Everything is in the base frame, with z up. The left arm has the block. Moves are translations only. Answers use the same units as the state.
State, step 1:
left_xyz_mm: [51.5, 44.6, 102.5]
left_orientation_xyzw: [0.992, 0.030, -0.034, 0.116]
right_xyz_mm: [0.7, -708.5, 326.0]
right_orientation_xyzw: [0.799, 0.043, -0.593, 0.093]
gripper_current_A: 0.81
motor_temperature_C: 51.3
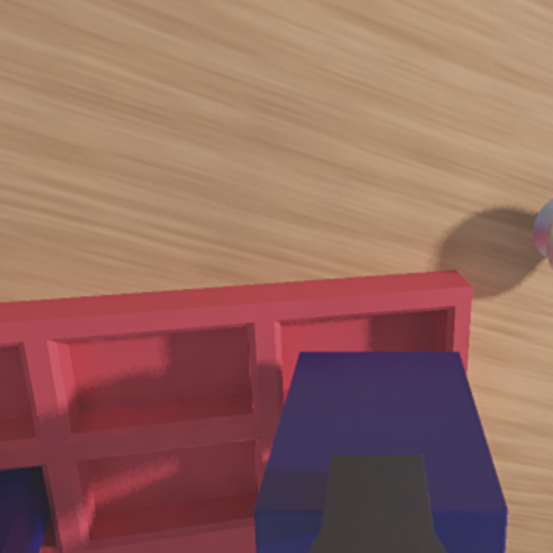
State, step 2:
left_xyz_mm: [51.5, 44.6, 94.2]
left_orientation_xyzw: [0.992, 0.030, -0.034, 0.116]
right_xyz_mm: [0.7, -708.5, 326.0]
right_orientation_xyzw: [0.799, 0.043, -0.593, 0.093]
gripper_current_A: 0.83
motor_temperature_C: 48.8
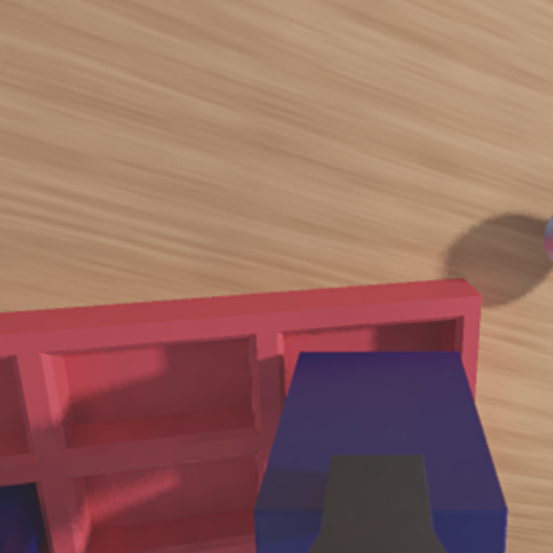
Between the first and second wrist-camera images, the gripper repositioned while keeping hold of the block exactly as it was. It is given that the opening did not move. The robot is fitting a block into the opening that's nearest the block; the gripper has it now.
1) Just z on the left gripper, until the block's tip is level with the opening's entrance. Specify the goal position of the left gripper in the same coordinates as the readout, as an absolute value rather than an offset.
[51.5, 44.6, 86.1]
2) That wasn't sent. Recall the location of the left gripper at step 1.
[51.5, 44.6, 102.5]
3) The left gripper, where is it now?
[51.5, 44.6, 94.2]
